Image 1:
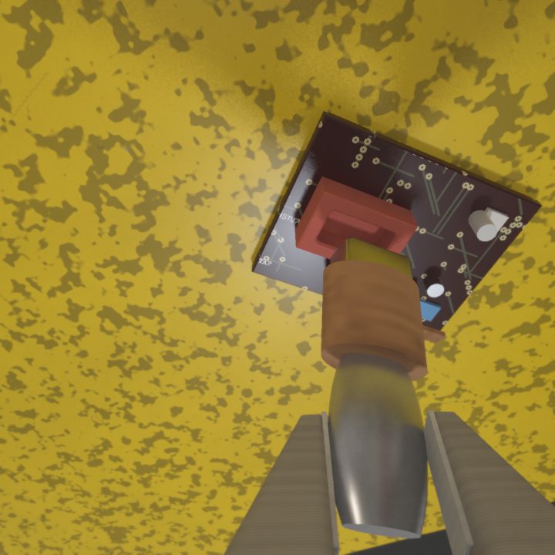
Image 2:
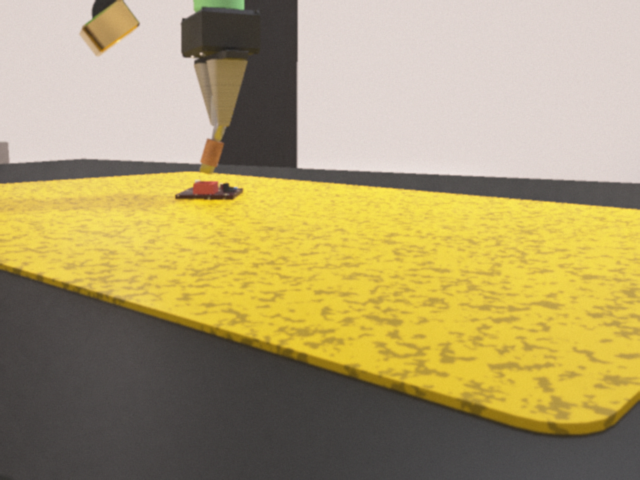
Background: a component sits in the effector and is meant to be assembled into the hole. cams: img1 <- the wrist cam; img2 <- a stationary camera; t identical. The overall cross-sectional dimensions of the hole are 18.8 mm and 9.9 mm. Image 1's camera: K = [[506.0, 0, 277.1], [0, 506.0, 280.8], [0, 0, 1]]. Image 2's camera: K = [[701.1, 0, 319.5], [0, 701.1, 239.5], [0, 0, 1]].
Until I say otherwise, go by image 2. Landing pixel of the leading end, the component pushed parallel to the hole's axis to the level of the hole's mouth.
[206, 182]
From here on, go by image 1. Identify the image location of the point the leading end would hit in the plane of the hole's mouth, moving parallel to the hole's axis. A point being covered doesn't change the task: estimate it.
[365, 239]
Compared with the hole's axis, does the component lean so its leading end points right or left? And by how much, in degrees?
right, 9 degrees
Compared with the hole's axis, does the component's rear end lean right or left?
left
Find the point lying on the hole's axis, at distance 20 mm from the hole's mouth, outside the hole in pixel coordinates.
[367, 284]
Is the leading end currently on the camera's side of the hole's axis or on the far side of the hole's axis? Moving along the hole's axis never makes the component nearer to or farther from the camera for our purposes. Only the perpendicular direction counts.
far side
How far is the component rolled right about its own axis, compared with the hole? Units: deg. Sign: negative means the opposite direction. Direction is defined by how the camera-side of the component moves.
1
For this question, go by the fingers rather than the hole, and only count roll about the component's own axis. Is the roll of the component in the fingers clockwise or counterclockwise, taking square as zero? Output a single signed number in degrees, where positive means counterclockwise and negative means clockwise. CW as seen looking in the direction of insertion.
-25
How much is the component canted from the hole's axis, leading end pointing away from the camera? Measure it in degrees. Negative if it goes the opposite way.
-15
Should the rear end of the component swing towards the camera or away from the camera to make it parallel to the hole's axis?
towards
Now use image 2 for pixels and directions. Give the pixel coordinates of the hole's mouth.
[206, 182]
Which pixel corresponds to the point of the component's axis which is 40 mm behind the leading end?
[219, 129]
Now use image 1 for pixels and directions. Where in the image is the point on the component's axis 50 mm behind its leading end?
[378, 460]
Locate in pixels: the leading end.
[370, 257]
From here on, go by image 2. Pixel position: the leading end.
[205, 172]
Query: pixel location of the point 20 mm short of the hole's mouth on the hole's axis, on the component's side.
[205, 159]
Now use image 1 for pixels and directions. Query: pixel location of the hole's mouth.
[356, 238]
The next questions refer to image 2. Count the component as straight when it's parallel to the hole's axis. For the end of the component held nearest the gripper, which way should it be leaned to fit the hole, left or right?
left
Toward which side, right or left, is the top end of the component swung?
right
